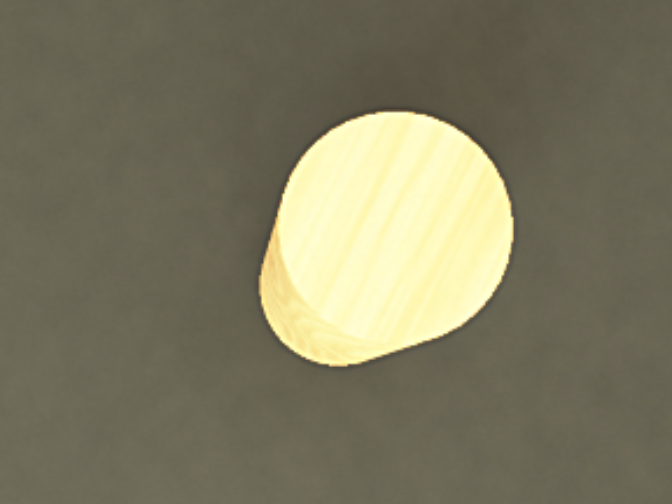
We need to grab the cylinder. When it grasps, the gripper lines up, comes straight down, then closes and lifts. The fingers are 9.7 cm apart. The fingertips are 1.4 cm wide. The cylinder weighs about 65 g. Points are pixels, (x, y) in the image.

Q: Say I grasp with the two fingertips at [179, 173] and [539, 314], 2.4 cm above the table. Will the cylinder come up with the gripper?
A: Yes
